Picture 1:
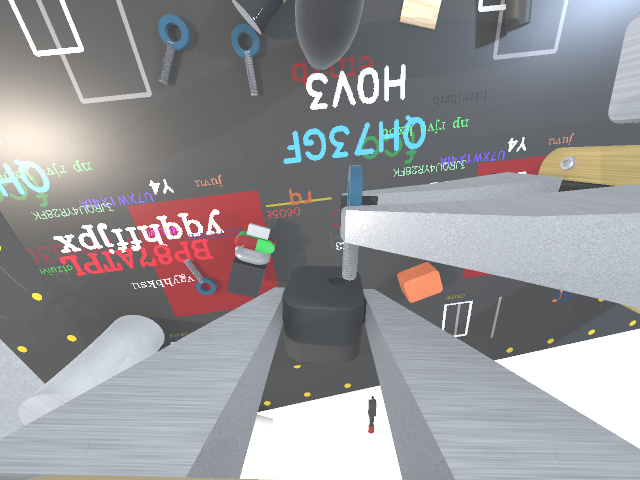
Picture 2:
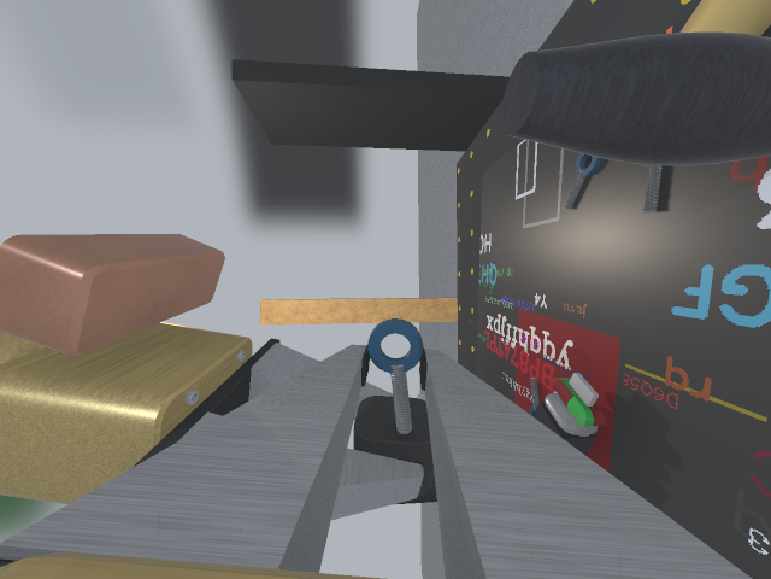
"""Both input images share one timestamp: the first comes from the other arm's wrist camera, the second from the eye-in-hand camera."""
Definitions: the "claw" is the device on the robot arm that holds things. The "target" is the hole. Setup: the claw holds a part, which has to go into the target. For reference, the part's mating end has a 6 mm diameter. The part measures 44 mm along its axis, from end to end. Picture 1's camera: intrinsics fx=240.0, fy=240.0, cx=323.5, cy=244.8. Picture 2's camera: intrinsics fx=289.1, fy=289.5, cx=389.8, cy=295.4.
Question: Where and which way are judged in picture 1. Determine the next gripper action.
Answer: Swing the part's rear end 9° away from the camera, pivoting on its tip. Shift the part 4.8 mm left. Then push it straight in.
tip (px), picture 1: [349, 276]
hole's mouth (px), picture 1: [337, 279]
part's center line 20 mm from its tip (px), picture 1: [351, 232]
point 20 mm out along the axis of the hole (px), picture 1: [338, 233]
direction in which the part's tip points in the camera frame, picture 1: [0.00, 0.87, 0.49]
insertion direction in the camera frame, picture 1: [-0.01, 0.94, 0.35]
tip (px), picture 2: [404, 429]
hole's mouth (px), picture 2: [403, 424]
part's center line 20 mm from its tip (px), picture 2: [399, 381]
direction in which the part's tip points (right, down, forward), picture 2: [0.11, 0.97, 0.21]
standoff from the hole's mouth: 1.7 mm
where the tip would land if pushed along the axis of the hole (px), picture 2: [404, 433]
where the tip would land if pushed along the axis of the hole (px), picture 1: [348, 279]
